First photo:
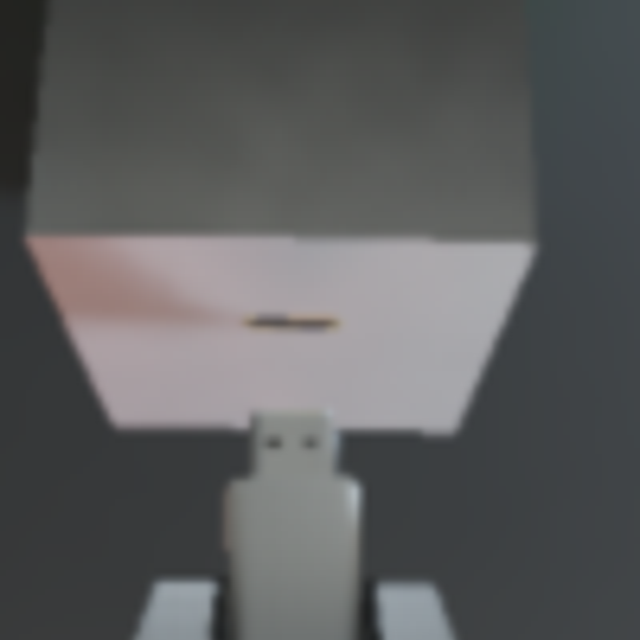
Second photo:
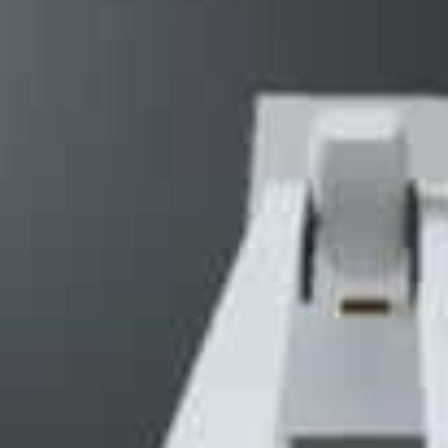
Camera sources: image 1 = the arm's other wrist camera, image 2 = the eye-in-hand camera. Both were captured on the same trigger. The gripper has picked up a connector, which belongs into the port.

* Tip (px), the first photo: (291, 412)
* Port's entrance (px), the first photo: (292, 322)
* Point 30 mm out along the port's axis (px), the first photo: (287, 626)
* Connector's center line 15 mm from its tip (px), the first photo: (294, 563)
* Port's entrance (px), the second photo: (365, 307)
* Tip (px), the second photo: (365, 278)
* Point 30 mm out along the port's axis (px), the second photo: (367, 237)
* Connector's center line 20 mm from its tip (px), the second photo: (362, 223)
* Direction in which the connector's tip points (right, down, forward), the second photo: [0.00, 0.51, 0.86]
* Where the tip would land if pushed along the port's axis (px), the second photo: (364, 296)
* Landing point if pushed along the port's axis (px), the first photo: (293, 328)
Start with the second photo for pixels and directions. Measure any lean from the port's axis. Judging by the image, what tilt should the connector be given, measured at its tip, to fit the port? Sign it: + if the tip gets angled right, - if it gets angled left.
-1.8°
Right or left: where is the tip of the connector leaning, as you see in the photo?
right
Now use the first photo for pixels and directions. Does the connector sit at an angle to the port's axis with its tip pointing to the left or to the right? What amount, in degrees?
1.8° left
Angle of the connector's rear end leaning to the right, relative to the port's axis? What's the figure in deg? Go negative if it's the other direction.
1.8
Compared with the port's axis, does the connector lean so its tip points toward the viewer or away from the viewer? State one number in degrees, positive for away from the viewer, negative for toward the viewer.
-2.4
